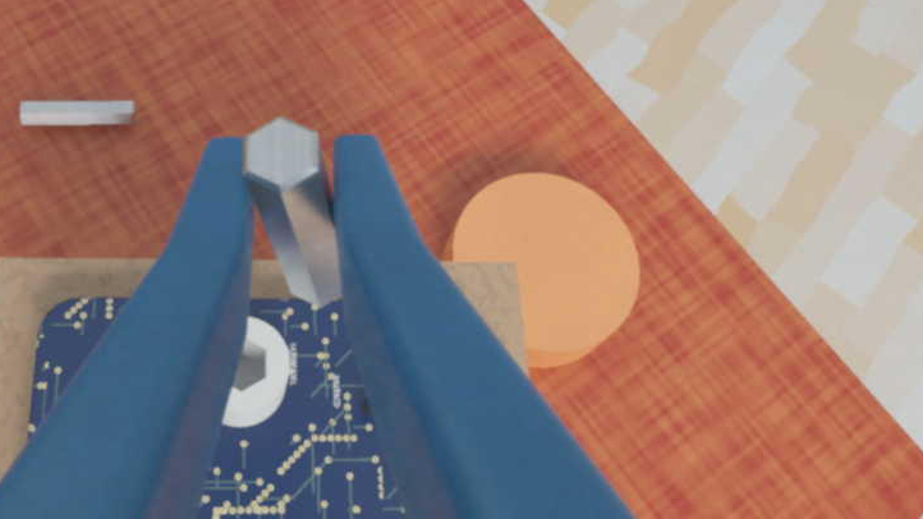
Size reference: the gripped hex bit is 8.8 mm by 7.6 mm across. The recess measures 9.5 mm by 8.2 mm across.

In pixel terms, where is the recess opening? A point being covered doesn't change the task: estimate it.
(241, 363)
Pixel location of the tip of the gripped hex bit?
(320, 277)
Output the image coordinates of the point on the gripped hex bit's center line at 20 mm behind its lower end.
(301, 218)
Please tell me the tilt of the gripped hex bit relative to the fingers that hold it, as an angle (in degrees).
48°
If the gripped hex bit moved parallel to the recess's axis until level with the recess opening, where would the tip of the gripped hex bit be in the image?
(299, 358)
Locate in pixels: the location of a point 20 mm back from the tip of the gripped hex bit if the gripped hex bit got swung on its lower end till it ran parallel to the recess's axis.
(335, 220)
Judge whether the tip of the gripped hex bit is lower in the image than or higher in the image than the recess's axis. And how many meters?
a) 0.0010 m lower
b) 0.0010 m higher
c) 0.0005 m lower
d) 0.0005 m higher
b
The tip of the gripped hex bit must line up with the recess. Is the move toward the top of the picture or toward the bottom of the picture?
Down
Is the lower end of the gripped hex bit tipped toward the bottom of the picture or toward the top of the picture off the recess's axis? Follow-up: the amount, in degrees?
Down, 1°
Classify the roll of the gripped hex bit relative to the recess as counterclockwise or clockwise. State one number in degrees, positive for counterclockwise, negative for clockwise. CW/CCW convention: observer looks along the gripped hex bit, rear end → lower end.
0
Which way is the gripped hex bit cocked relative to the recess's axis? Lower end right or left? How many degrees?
Right, 11°
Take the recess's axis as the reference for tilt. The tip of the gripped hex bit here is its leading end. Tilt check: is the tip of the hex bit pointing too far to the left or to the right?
right
